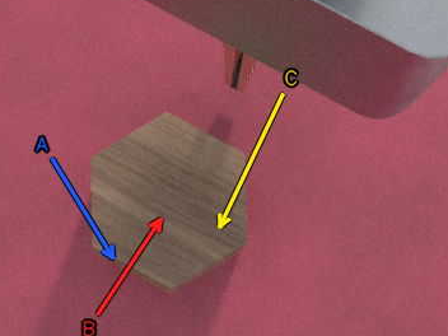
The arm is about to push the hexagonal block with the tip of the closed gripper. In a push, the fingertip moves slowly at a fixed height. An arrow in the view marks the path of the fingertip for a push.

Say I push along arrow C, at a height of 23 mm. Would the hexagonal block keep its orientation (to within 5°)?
No.
